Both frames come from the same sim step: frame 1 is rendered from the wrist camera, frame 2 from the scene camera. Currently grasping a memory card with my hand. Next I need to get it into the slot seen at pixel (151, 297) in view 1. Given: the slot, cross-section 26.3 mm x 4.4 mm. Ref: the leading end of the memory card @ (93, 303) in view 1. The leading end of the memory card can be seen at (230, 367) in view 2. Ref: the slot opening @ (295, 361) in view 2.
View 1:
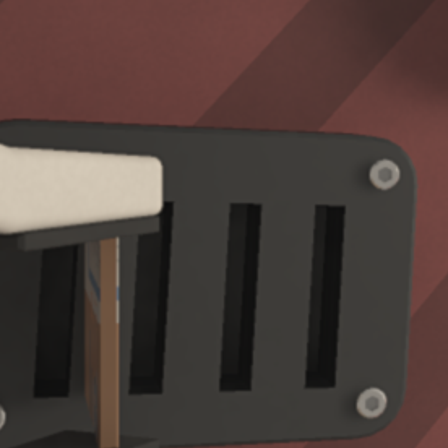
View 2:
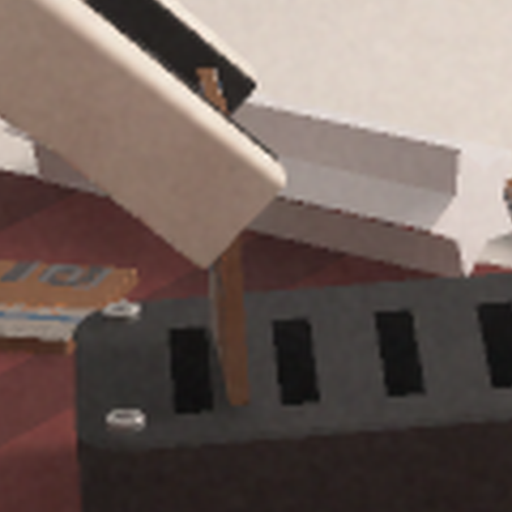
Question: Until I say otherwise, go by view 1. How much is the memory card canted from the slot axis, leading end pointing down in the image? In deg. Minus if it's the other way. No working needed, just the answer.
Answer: 0
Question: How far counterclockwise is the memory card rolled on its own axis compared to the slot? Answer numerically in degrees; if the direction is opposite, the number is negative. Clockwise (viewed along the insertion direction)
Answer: 3
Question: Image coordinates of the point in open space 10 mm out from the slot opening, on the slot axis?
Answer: (158, 308)
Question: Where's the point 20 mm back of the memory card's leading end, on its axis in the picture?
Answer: (102, 326)
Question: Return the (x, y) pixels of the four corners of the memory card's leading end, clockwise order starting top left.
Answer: (84, 213), (101, 213), (101, 391), (84, 393)
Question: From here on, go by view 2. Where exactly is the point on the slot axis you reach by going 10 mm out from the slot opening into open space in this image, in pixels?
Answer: (291, 279)
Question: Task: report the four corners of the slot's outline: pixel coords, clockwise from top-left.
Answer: (271, 320), (309, 317), (320, 402), (280, 406)
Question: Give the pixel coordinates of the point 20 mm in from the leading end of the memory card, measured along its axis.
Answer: (220, 202)
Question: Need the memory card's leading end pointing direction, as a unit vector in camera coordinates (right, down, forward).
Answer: [0.01, 0.96, 0.27]
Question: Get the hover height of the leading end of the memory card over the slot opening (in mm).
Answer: 0.2
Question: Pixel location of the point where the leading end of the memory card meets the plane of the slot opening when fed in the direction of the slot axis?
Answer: (230, 368)
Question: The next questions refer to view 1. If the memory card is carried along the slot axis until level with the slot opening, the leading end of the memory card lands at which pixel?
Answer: (93, 302)
